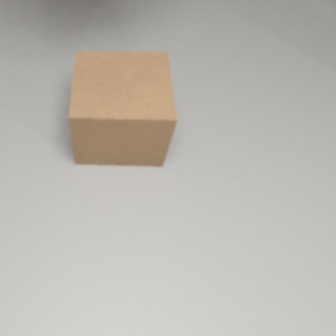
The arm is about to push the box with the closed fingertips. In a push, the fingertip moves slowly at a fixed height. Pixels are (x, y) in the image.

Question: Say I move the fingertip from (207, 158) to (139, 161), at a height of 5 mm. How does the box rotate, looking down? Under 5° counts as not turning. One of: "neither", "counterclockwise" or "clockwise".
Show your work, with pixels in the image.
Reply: In the image, it goes mostly left.
The center of mass is at (119, 109). Projected to the push's height, it's at (118, 129).
The push's line passes below the center of mass.
Pushing left, below the center of mass, turns it clockwise.
Answer: clockwise
